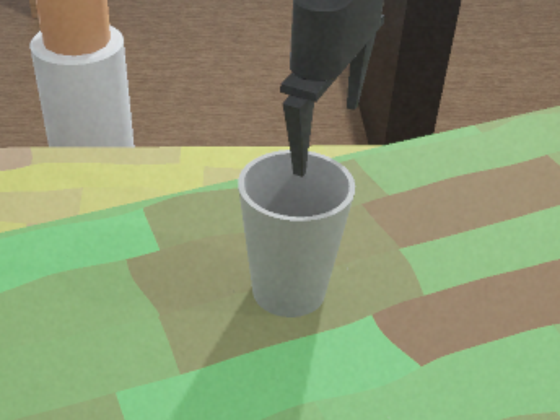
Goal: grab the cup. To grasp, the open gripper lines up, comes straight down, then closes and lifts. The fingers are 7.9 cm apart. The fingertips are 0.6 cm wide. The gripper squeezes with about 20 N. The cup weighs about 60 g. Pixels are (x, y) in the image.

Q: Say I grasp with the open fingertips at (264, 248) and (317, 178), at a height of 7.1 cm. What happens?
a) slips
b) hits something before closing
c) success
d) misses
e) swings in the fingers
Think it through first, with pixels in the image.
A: Way in: clear.
The fingers overlap it by 2.2 cm from their tips.
Width at the pads: 7.1 cm
Once gripped, the pads press on it head-on.
Weight: about 60 g
Center of mass: (292, 242), 0.3 cm horizontally from the middle of where it's gripped
The pads can hold that.
Answer: c
